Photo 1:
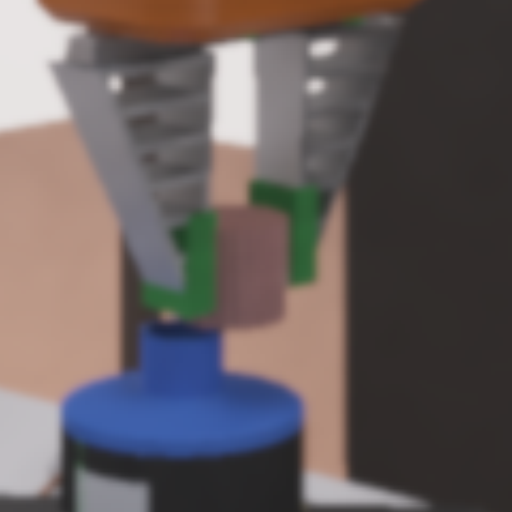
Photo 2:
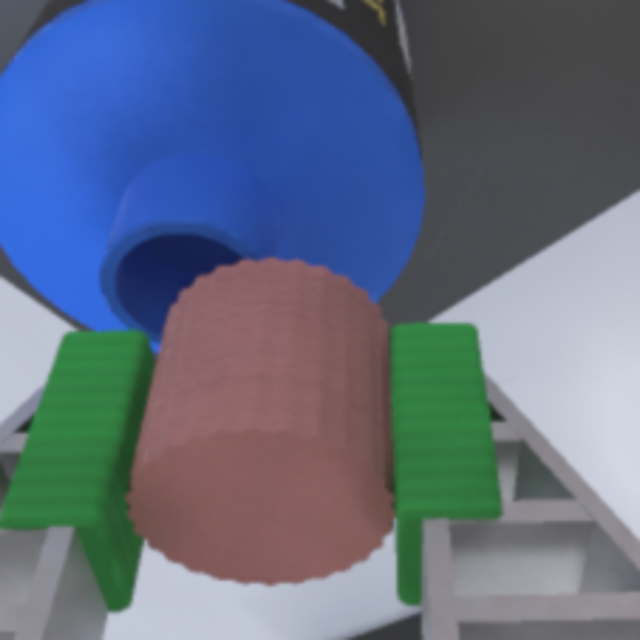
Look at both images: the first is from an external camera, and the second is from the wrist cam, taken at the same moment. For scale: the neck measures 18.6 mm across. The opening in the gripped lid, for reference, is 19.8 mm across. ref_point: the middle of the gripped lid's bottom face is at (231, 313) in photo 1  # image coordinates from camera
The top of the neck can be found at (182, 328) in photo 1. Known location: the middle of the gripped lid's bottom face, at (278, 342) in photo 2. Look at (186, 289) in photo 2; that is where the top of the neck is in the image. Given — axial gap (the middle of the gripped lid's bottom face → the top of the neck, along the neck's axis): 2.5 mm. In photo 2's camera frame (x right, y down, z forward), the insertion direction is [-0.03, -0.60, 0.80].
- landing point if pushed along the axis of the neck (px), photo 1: (231, 325)
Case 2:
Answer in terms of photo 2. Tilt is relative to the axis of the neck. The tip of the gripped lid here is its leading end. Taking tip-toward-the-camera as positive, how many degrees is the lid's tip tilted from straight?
3 degrees
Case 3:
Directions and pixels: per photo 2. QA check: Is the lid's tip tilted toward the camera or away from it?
The tip is tilted 3° toward the camera.
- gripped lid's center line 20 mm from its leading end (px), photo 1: (232, 223)
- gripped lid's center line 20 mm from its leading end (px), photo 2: (263, 500)
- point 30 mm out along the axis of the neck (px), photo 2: (137, 531)
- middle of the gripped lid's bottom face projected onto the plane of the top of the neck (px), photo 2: (279, 326)
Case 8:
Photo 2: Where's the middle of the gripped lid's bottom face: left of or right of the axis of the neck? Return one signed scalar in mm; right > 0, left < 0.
+10.5
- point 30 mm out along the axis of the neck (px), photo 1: (182, 191)
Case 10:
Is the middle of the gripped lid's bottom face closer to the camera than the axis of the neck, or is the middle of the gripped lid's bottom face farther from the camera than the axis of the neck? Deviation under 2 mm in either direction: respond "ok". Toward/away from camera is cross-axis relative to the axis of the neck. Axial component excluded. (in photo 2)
farther
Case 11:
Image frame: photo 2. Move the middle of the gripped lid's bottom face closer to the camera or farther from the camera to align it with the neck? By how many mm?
closer, 3.7 mm
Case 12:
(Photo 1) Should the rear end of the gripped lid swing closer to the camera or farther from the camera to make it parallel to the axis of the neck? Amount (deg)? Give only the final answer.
farther, 2°
